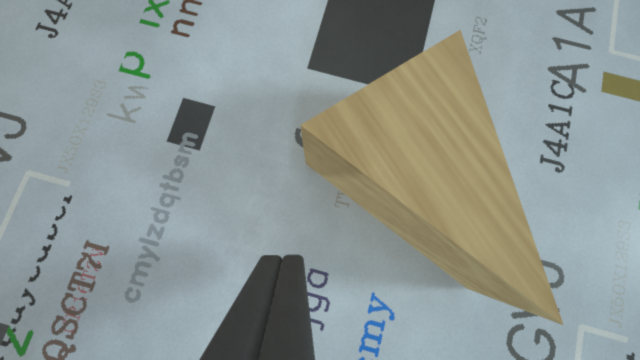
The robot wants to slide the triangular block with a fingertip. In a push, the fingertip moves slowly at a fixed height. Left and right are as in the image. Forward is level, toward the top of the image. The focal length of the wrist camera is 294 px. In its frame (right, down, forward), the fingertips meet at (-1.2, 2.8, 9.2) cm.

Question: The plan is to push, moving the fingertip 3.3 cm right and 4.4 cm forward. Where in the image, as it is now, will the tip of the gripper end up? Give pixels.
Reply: (382, 135)

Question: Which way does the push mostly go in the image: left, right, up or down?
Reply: up

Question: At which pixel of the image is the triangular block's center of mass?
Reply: (410, 169)

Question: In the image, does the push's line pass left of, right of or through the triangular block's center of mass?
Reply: Left of it

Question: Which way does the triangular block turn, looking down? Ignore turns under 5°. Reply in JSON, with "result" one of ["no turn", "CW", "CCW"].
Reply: {"result": "CW"}

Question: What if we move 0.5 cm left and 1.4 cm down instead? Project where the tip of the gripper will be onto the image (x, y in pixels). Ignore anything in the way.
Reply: (272, 265)
